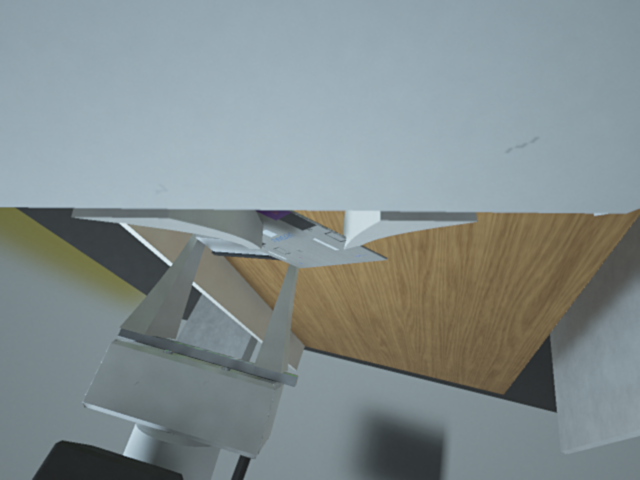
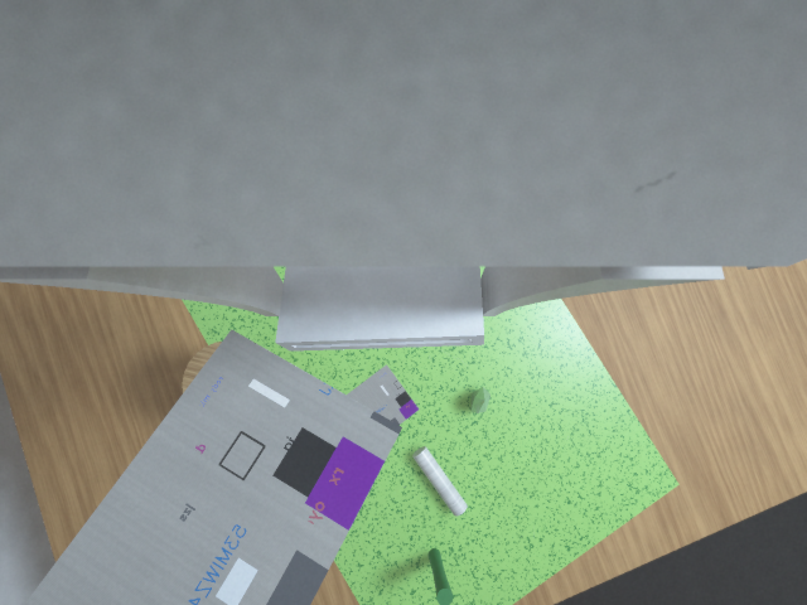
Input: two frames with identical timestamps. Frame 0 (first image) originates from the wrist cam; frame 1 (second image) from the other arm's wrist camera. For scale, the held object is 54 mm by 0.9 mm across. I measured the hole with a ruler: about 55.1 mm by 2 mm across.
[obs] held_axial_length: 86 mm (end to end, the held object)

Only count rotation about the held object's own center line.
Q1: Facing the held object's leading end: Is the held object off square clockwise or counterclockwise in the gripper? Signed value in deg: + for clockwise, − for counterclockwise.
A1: -20

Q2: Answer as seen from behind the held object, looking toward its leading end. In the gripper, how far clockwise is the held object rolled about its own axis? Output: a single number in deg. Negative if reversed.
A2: 20

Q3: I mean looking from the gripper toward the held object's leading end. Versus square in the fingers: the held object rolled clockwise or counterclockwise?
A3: clockwise

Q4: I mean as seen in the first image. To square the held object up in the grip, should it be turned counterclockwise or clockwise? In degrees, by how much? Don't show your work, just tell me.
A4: counterclockwise, 20°
